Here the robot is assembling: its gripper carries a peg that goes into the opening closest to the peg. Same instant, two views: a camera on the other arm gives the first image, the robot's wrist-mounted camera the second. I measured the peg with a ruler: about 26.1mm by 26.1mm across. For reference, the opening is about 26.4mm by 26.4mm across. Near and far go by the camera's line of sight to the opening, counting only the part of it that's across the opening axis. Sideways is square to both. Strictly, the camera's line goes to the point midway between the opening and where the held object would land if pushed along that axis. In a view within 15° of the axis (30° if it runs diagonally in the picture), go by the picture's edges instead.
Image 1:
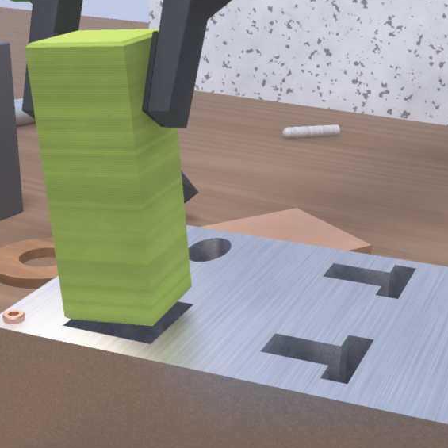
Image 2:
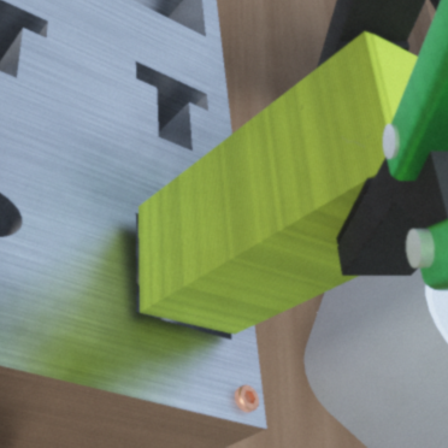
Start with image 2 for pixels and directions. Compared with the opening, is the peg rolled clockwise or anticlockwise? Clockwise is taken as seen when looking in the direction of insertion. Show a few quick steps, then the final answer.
Across its leading end, its midline runs from [181, 225] to [186, 321]
Matched to the opening, that would run from [184, 226] to [183, 320]
So it's rolled about 3° anticlockwise
Final answer: Anticlockwise
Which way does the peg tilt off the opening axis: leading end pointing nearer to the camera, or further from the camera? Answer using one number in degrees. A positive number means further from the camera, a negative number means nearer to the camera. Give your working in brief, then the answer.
If it were straight, the peg would be seen about 46° from end-on
It's seen about 43° from end-on
Its rear end leans 46 - 43 = 3° nearer to the camera, so its leading end points further from the camera
Final answer: 3
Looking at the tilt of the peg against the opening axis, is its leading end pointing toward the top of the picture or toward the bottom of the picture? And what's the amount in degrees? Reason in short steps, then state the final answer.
Leading end at [184, 271]
50 mm back along its center line: [340, 176]
If it were straight, that would be at [337, 157]
The difference has a component of 16.9 px toward the bottom of the picture
At about 5.41 px/mm, that's 16.9 / 5.41 = 3.1 mm
Its rear end leans asin(3.1 / 50) = 4° that way, so its leading end points toward the top of the picture
Final answer: Up, 4 deg
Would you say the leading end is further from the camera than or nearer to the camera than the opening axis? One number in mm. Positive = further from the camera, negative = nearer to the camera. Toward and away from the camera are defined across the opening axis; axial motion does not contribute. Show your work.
Image 2: leading end at [184, 271], opening at [183, 275]
Image 1: leading end at [130, 304], opening at [129, 314]
Let g be the gap along the axis, d the offset away from image 2's camera, and s the offset downward in image 2
s ≈ -0.6 mm
In image 2 it looks 0.7 mm out along the axis: 0.72 g + 0.69 d = 0.7
In image 1 it looks 2.8 mm out along the axis: 0.9 g - 0.42 d - 0.11 s = 2.8
Solving: g = 2.4 mm, d = -1.4 mm
Final answer: -1.4
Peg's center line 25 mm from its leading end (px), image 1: [120, 218]
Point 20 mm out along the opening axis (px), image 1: [127, 247]
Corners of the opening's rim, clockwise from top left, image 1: [62, 325], [111, 288], [193, 304], [150, 344]
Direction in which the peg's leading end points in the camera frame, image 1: [0.06, 0.93, 0.36]
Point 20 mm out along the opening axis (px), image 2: [236, 236]
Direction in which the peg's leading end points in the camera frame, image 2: [-0.53, 0.46, 0.71]
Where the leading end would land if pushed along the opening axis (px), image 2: [178, 275]
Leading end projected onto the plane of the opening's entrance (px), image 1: [130, 312]
